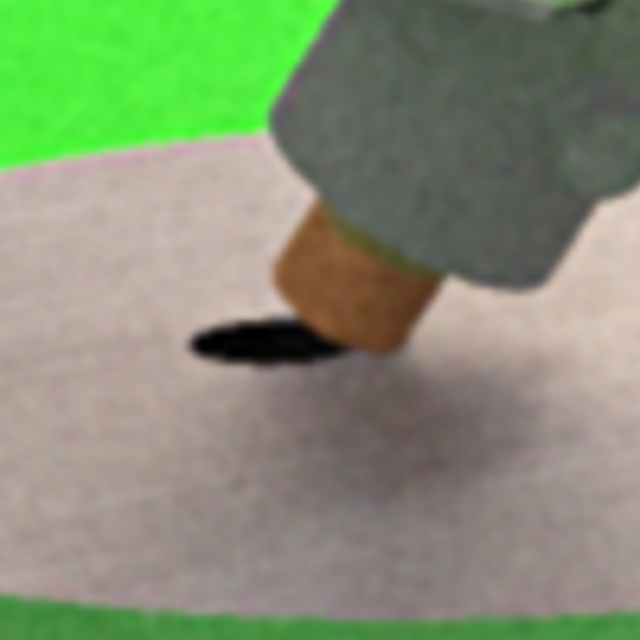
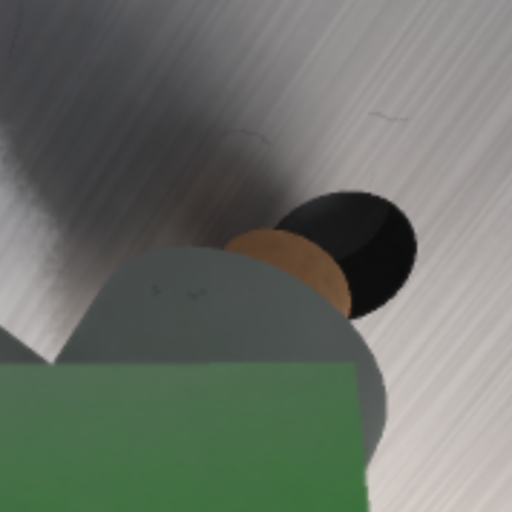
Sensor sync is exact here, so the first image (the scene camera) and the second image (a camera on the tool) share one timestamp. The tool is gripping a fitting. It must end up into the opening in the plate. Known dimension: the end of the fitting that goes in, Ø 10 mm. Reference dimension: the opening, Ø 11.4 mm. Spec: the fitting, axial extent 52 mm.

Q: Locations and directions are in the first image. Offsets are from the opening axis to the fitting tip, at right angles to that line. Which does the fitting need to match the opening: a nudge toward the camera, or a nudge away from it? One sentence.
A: It needs a nudge away from the camera.
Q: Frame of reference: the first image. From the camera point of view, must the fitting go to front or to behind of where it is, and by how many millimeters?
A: To behind, 2.3 mm
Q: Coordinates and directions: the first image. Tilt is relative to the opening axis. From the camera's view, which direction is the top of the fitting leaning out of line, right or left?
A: Right
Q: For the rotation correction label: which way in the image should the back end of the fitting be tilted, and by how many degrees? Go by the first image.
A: Left, 31°
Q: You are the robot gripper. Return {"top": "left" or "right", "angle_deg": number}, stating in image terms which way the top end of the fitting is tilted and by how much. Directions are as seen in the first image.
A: {"top": "right", "angle_deg": 31}
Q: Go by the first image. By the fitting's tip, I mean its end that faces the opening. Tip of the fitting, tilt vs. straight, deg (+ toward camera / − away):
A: -9°
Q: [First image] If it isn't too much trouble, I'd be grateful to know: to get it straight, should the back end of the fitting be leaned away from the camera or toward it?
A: Away
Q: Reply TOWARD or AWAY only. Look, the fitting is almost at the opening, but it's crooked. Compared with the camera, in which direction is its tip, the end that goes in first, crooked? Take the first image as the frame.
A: AWAY
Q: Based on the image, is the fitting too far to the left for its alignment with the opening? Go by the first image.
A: No
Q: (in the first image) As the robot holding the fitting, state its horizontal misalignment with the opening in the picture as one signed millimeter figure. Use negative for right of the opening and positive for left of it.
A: -3.8 mm
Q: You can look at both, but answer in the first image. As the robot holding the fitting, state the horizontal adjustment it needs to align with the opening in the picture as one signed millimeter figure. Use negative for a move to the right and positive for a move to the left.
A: +3.8 mm
